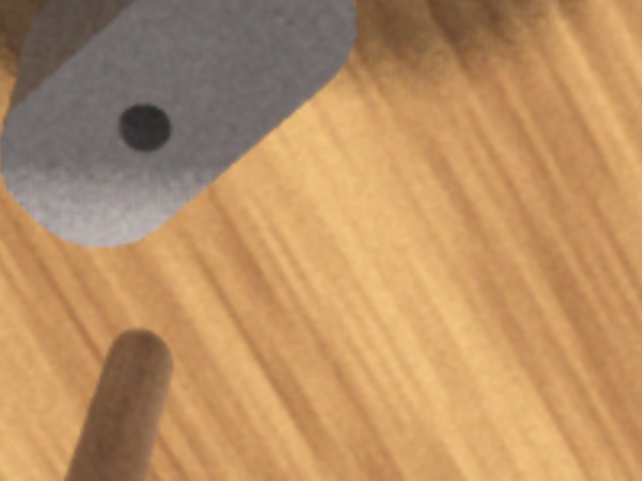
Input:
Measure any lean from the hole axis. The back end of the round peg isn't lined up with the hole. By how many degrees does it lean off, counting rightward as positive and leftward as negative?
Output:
-7°

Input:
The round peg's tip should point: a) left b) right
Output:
a

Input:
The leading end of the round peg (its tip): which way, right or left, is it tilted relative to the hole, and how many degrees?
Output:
Right, 7°

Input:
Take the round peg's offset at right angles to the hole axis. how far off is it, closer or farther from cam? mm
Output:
closer, 2.8 mm

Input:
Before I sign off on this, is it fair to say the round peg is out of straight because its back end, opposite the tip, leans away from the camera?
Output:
No

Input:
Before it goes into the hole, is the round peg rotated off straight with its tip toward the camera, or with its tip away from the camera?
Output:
It's rotated with its tip away from the camera.

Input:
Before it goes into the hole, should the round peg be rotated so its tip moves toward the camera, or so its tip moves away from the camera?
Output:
It should be rotated so its tip moves toward the camera.

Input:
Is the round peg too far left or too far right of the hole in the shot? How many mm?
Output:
Right, 1.2 mm

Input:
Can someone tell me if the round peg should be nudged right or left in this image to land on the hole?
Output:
It should be nudged left.

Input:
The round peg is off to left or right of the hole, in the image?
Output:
Right
